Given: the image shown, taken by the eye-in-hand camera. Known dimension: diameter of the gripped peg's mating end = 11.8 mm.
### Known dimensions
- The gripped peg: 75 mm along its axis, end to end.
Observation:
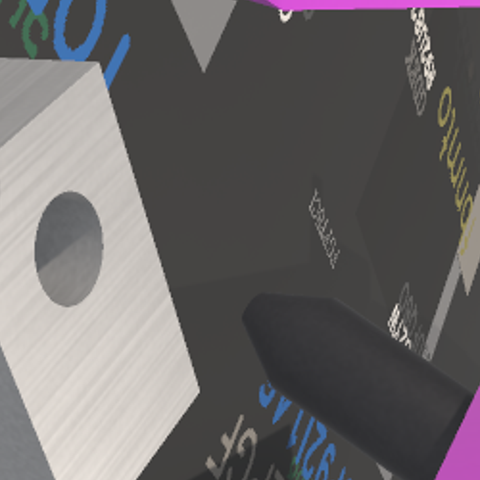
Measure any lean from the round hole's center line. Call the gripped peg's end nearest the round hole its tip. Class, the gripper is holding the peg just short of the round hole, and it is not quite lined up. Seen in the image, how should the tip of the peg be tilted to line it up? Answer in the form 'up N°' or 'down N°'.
down 28°
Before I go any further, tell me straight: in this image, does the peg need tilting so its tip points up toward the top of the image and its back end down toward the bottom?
No
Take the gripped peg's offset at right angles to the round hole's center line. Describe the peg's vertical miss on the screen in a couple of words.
Too far down
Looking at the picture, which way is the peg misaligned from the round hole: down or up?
Down
